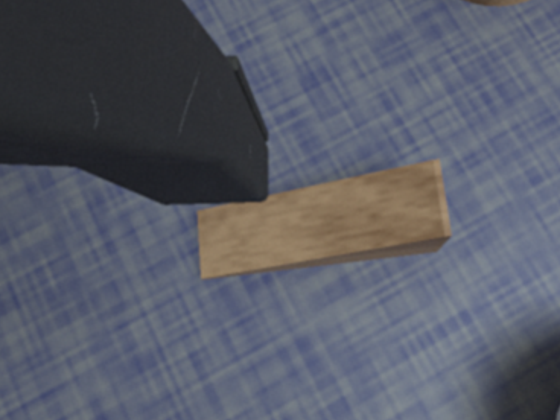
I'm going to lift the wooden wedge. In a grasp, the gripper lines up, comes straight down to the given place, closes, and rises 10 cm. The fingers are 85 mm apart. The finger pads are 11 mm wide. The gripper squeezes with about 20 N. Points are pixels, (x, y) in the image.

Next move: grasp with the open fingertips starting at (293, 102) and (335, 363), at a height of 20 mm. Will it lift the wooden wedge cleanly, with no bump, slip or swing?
No
